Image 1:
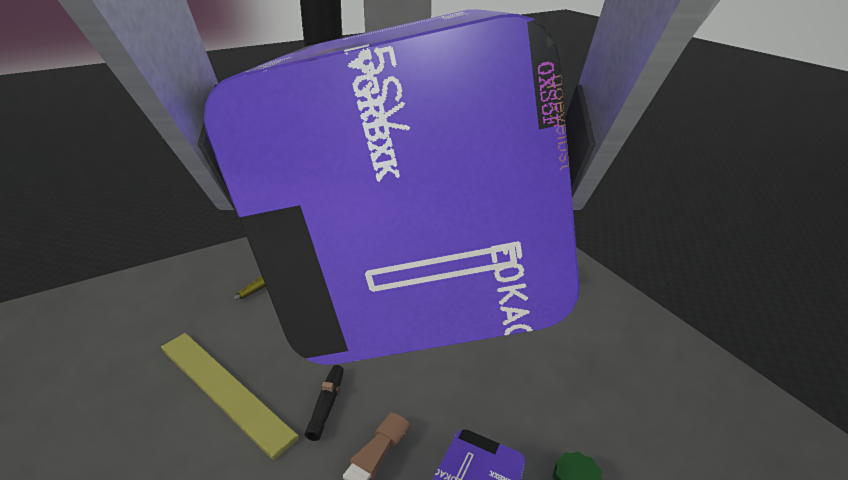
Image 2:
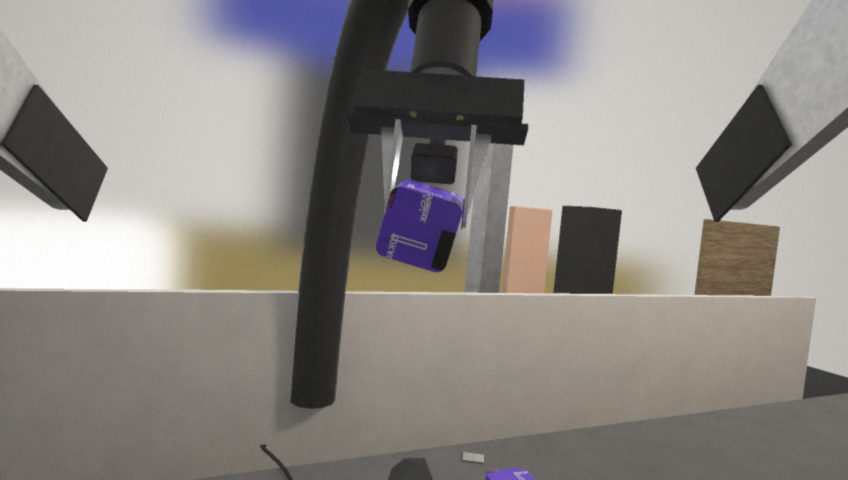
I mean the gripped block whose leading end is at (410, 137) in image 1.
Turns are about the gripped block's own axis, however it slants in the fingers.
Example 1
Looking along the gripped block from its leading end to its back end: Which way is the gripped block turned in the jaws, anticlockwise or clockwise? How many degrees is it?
clockwise, 12 degrees
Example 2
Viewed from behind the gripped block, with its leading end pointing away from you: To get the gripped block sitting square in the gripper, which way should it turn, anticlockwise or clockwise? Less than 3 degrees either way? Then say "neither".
clockwise
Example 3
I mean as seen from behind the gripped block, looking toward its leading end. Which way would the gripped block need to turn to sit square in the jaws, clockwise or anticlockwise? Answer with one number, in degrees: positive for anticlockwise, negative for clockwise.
-12
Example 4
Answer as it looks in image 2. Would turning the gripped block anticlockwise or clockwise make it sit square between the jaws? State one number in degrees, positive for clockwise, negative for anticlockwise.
-12
